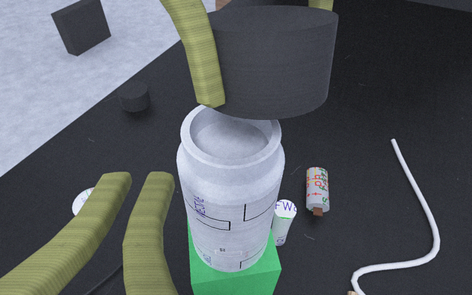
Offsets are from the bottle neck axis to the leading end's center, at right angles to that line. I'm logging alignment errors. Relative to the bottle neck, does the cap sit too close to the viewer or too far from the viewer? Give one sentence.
It sits too far from the viewer.
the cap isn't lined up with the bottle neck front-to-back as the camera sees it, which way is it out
back, away from the camera
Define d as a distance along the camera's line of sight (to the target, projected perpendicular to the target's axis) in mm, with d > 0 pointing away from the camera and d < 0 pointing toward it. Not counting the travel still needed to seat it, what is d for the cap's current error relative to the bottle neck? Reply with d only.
5.6
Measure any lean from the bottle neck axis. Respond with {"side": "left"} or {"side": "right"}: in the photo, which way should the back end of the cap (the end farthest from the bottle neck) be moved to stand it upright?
{"side": "right"}
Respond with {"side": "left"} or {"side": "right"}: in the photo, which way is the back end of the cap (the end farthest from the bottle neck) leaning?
{"side": "left"}
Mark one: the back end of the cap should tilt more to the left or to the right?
right
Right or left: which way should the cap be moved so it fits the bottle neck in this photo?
left
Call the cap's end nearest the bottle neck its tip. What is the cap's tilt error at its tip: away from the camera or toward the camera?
The tip is off by 13.8° toward the camera.
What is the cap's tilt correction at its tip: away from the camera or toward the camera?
The tip needs 13.8° away from the camera.
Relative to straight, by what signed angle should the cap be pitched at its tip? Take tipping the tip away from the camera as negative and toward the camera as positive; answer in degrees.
-13.8°
